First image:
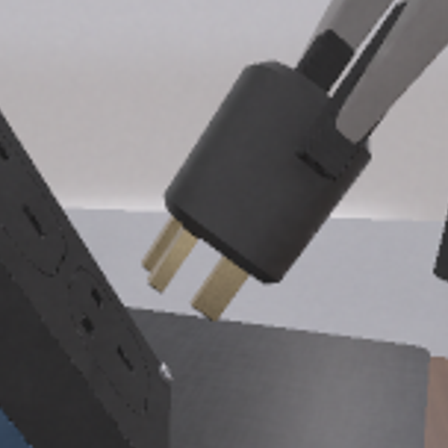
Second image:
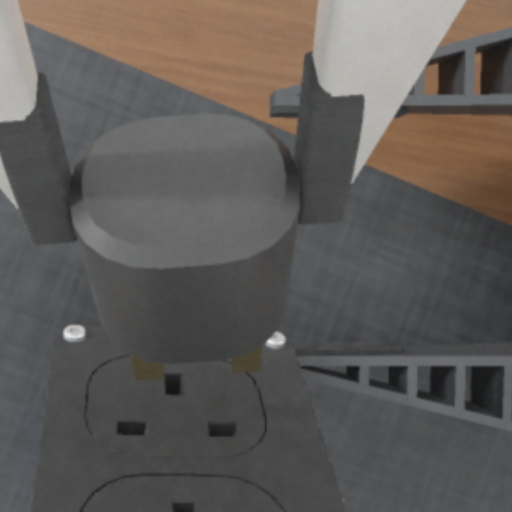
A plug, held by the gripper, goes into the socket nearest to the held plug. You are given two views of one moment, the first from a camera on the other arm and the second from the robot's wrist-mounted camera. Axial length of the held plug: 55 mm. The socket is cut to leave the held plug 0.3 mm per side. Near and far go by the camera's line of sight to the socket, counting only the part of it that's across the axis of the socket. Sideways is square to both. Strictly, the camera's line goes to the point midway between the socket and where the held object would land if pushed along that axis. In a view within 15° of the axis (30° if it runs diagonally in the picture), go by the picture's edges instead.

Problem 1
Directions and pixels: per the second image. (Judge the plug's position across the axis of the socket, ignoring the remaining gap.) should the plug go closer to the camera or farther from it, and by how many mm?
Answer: farther from the camera, 1 mm
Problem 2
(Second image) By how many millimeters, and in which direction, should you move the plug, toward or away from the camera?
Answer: 1 mm away from the camera
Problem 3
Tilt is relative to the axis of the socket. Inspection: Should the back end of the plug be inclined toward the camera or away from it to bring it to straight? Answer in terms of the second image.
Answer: The back end should be inclined 26° away from the camera.
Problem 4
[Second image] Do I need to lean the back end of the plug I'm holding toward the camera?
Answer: No.
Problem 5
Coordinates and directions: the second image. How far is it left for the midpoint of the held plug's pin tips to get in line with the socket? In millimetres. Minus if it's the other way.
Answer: 3
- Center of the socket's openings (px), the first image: (112, 339)
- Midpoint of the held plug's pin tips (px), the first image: (179, 297)
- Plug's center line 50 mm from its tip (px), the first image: (300, 122)
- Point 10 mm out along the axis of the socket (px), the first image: (142, 322)
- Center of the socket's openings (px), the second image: (175, 402)
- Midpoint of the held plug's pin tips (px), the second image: (195, 332)
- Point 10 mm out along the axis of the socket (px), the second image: (178, 370)
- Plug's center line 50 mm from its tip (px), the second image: (184, 192)
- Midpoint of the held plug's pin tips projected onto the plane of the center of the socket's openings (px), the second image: (186, 407)
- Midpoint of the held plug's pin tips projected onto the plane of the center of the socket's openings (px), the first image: (107, 338)
